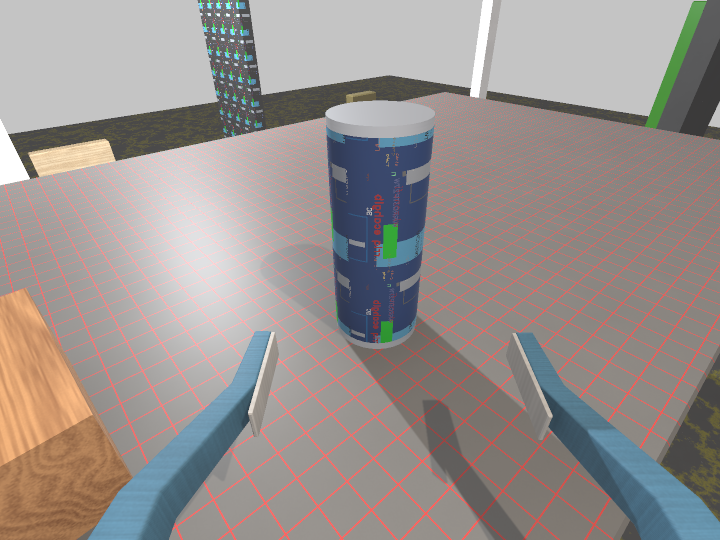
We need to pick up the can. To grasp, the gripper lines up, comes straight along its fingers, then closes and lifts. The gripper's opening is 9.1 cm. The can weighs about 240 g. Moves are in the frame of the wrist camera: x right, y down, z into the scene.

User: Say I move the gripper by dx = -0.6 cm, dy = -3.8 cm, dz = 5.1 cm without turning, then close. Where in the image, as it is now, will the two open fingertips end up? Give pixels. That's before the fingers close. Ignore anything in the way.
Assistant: (286, 252) and (460, 253)

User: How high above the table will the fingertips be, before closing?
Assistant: 7.0 cm

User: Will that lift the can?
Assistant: No

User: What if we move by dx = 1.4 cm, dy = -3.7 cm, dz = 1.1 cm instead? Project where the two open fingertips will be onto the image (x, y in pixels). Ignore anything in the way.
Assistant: (315, 251) and (531, 251)

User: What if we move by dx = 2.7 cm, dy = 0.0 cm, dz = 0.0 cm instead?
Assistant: (344, 342) and (576, 344)
